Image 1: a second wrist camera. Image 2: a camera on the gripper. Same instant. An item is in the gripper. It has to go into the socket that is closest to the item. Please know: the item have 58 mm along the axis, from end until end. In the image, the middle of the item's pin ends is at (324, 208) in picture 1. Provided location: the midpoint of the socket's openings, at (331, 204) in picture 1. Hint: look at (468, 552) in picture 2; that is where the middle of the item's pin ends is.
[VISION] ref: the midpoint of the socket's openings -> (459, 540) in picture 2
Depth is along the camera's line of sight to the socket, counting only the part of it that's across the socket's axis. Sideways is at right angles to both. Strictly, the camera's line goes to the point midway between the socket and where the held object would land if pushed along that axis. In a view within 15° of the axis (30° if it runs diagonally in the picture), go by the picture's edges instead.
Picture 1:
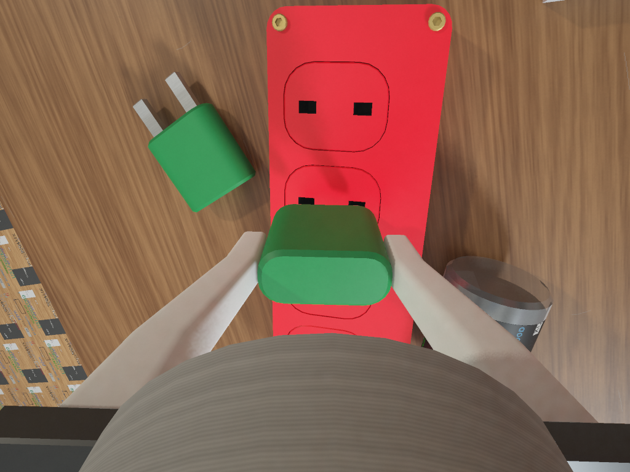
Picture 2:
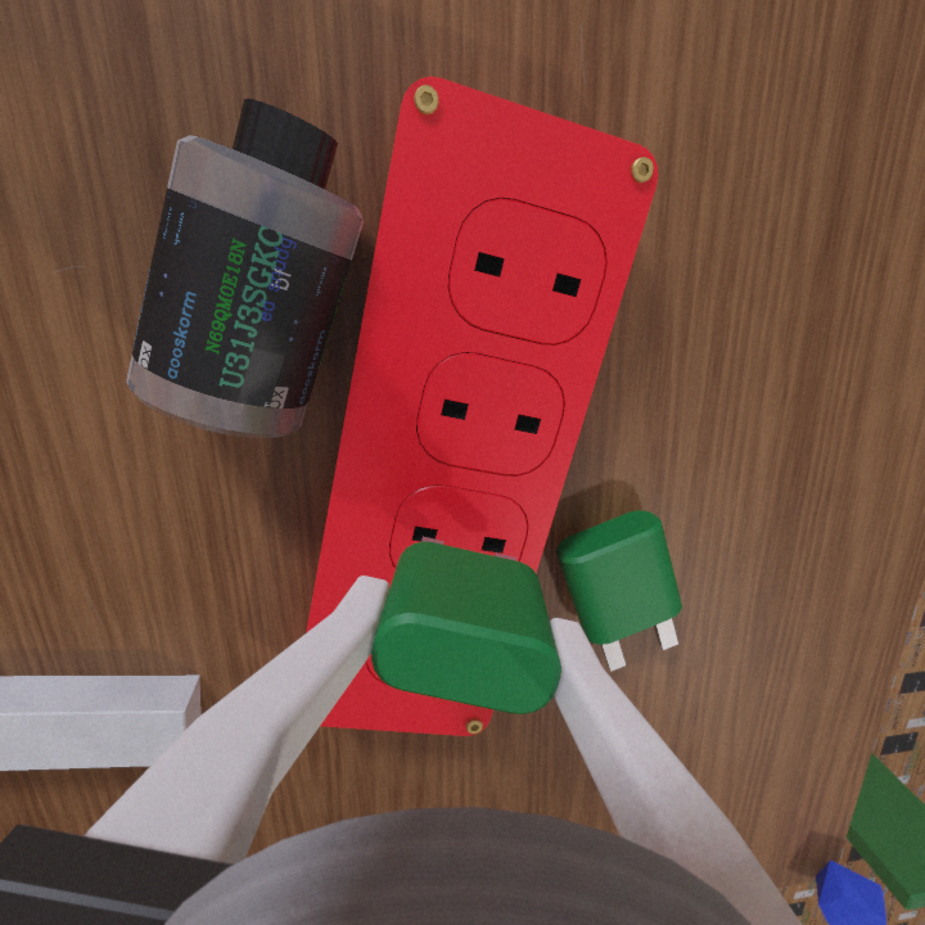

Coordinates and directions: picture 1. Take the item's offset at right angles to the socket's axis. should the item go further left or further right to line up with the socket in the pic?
further right
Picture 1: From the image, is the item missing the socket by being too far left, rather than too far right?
Yes
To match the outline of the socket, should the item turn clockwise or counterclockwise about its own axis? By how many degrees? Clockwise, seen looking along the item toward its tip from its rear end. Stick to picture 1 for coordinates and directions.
0°
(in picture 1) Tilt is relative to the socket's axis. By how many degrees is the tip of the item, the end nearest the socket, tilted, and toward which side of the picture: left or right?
11° to the left
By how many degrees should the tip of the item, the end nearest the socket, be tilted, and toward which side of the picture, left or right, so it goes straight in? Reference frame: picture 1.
11° to the right
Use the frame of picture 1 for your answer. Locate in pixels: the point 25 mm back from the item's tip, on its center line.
(324, 233)
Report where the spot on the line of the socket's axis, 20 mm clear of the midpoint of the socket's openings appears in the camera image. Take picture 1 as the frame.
(322, 219)
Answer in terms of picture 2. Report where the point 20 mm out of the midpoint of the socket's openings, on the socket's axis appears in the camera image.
(470, 573)
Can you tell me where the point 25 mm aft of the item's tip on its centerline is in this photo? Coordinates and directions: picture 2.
(467, 591)
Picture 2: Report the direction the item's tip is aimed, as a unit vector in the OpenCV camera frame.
[0.01, -0.25, 0.97]
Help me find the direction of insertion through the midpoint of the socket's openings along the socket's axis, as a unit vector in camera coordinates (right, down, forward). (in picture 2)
[-0.16, -0.33, 0.93]
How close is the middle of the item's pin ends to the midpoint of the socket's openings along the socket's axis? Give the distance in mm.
7 mm
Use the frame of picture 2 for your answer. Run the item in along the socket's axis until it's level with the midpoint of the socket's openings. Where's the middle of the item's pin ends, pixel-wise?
(464, 541)
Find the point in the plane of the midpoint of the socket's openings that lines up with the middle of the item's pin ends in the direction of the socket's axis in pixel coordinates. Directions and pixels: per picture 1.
(327, 204)
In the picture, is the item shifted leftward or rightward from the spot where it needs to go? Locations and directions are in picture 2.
It's shifted rightward.
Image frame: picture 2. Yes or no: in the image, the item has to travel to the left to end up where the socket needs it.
Yes
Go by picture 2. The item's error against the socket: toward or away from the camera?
Away
